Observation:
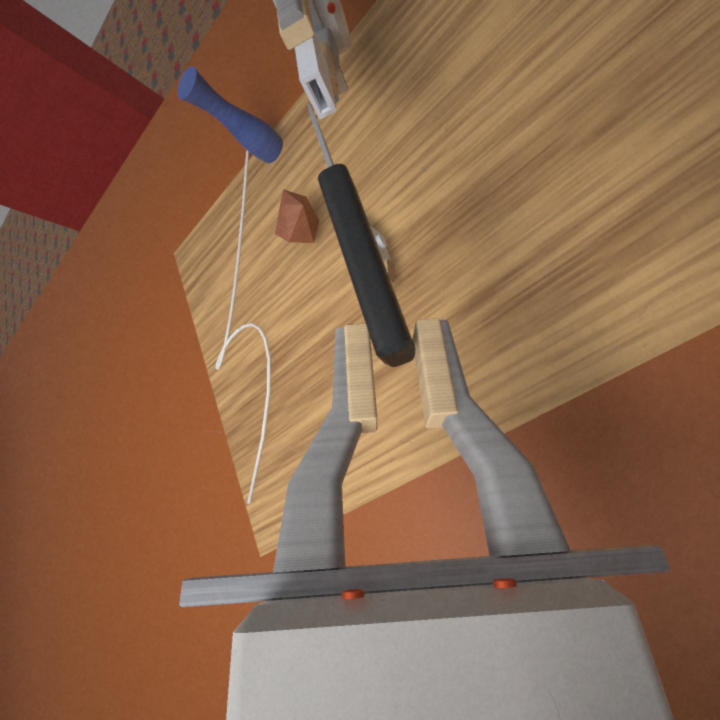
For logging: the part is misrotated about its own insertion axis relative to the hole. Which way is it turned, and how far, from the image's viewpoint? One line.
clockwise 4 degrees
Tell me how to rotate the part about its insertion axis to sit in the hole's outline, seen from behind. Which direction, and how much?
Counterclockwise, 4 degrees
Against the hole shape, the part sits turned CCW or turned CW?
CW
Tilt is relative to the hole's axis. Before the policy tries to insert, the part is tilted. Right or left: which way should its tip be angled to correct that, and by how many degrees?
Right, 8 degrees
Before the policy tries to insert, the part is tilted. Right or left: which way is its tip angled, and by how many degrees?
Left, 8 degrees
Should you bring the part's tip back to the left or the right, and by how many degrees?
The right, 8°
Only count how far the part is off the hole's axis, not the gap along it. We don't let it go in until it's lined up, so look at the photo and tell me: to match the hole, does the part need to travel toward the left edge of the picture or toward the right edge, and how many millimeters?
Toward the right edge, 4.1 mm
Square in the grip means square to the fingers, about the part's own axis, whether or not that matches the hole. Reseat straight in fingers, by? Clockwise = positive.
+15°
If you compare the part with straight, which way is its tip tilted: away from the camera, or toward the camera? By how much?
Toward the camera, 6 degrees
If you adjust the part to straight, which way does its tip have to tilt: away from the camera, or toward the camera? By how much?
Away from the camera, 6 degrees
